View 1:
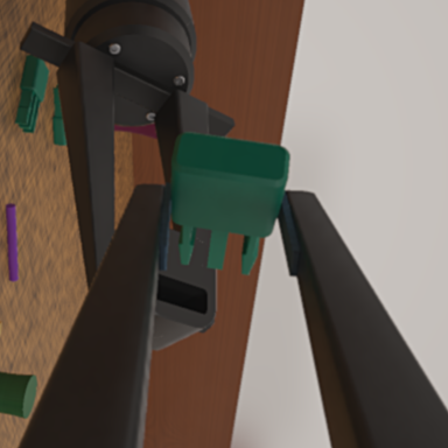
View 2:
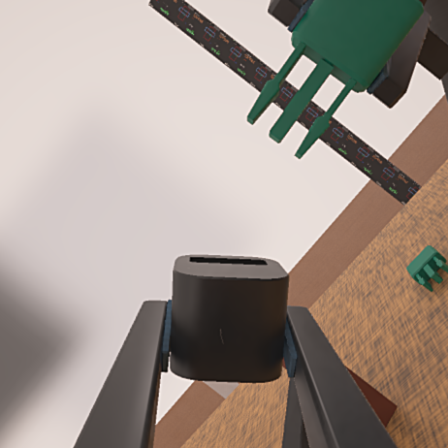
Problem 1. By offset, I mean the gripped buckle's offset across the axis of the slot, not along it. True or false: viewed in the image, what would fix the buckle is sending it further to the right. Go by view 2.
False
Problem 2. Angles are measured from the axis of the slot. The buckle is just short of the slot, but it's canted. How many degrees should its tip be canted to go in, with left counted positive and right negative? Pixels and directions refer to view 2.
-32.9°
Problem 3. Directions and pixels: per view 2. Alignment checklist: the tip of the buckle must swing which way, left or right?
right
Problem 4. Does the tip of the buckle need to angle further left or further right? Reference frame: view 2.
Further right
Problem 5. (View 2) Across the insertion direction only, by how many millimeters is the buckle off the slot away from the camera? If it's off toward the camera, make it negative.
+5 mm
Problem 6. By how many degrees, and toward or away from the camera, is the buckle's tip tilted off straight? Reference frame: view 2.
5.4 degrees, toward the camera.
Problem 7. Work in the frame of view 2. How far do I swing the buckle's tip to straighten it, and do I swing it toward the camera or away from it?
5.4°, away from the camera
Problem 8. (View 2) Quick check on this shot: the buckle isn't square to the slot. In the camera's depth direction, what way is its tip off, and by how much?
Toward the camera, 5.4°
